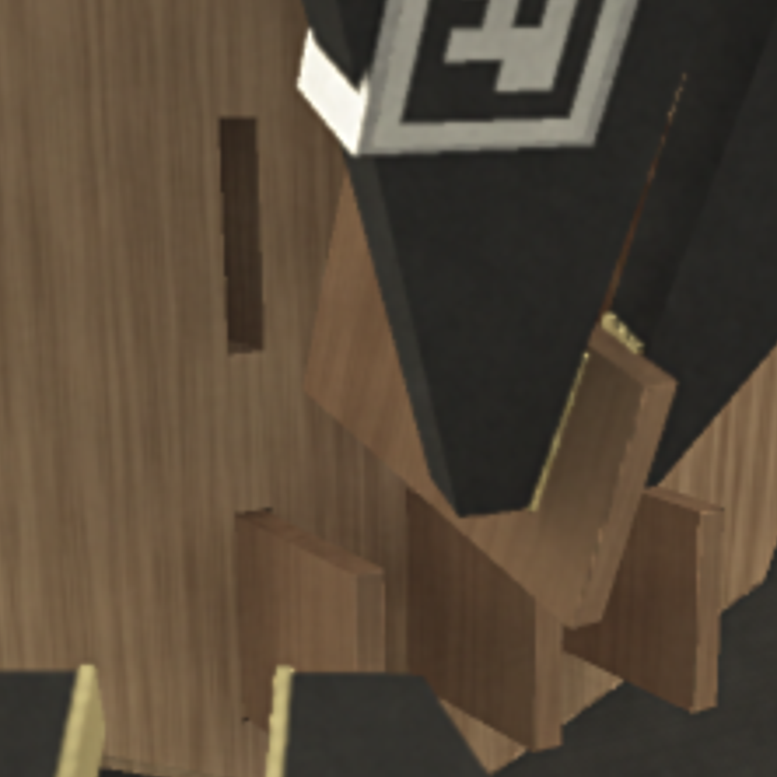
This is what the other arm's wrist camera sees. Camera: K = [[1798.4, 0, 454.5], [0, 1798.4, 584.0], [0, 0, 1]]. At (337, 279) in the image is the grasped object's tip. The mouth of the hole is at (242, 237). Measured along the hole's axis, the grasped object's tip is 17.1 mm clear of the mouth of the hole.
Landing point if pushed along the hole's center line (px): (251, 258)
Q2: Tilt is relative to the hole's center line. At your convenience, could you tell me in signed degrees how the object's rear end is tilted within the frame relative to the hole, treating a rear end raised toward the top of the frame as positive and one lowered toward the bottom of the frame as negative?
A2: -18°
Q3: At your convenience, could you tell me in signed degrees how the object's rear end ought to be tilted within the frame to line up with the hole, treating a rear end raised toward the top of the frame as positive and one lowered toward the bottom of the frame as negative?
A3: +18°
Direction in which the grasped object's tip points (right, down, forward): [-0.59, -0.54, 0.60]
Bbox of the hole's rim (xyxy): [218, 116, 265, 355]
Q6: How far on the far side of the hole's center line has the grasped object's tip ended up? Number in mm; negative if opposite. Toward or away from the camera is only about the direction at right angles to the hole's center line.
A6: 1.4
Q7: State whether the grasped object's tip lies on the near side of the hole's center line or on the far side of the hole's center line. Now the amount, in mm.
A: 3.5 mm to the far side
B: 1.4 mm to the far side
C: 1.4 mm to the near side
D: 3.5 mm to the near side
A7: B
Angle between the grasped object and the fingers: 83°
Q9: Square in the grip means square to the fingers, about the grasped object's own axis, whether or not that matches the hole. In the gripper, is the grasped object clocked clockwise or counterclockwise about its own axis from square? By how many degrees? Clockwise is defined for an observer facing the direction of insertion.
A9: 3° clockwise
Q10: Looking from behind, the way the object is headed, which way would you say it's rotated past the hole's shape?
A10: Clockwise.
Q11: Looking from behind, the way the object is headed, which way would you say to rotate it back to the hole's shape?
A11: Counterclockwise.
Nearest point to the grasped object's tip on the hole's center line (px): (327, 255)
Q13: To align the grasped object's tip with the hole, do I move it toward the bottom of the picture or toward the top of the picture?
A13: Up
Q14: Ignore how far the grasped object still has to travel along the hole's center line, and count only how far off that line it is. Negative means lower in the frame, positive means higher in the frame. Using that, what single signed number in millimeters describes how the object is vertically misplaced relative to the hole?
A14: -1.8 mm
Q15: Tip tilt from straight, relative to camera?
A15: 12° toward the camera.
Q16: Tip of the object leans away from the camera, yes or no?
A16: No
